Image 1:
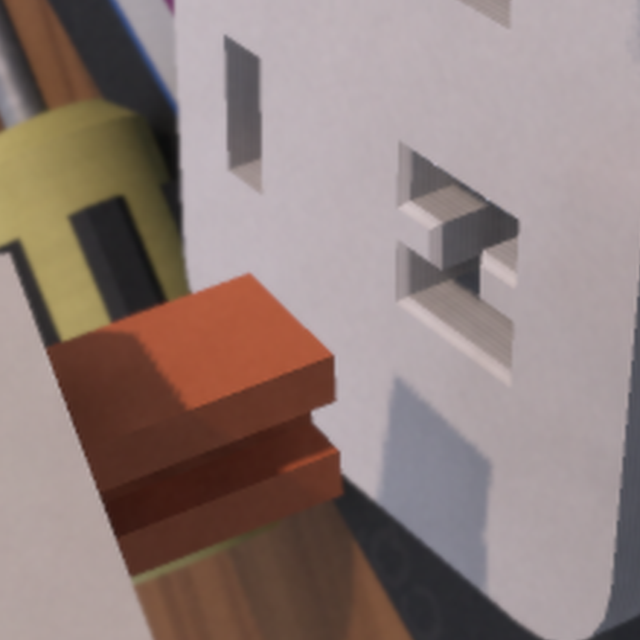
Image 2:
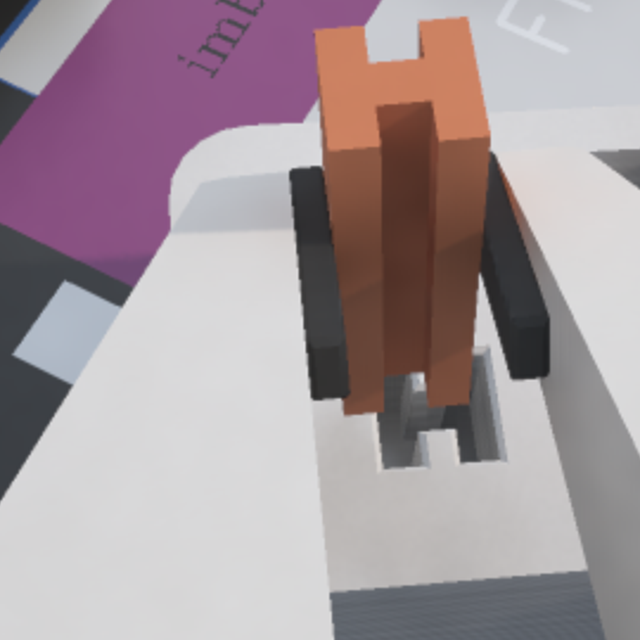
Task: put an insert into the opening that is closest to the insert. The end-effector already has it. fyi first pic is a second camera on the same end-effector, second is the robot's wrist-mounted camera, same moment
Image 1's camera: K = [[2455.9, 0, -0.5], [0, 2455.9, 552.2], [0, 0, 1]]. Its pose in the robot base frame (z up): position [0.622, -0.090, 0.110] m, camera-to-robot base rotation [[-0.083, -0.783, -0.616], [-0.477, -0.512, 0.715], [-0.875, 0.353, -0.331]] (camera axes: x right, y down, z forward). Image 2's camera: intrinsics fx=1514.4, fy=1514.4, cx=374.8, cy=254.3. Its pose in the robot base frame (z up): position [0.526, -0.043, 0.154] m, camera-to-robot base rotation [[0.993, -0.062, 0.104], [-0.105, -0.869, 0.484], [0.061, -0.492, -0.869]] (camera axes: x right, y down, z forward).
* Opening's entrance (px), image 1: (454, 263)
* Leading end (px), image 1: (295, 383)
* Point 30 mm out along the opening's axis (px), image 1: (8, 435)
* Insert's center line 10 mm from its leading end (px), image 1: (142, 441)
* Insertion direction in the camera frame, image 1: [0.87, -0.35, 0.33]
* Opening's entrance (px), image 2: (434, 407)
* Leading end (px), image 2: (399, 355)
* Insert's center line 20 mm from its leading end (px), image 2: (399, 210)
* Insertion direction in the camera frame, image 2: [-0.06, 0.49, 0.87]
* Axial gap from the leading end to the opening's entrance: 11.2 mm
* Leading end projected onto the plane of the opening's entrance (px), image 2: (389, 411)
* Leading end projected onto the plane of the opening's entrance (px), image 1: (452, 321)

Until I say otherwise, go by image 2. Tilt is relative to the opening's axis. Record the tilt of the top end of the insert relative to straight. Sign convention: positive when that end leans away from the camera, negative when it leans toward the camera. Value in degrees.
4°

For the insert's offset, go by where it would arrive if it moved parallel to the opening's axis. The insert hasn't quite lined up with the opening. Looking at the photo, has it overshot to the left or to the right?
It has overshot to the left.

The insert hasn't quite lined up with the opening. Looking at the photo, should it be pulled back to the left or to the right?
It should be pulled back to the right.

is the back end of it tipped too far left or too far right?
left

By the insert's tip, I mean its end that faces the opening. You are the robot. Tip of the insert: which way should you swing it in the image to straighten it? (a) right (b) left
b

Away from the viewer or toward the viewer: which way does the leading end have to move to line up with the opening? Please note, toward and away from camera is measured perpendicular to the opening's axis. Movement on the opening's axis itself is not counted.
Away

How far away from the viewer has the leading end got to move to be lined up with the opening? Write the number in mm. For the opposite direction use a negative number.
1.2

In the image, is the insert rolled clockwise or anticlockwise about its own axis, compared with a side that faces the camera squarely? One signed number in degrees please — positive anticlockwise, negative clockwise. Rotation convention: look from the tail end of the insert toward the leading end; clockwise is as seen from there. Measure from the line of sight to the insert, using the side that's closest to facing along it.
7
